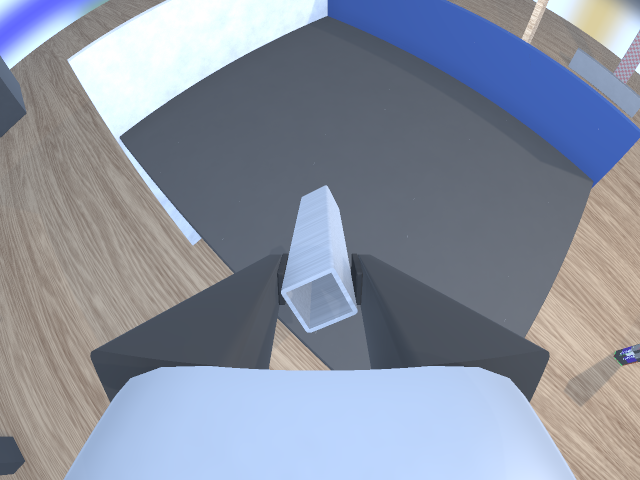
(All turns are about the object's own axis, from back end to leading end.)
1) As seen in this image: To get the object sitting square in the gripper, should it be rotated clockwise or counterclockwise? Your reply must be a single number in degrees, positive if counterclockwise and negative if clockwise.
-27
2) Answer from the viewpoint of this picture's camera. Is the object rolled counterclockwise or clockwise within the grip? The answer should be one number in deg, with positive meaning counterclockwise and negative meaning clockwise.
27
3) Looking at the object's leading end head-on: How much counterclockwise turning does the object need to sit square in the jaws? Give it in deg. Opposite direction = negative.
27
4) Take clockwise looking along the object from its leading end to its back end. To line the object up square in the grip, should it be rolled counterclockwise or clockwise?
Counterclockwise
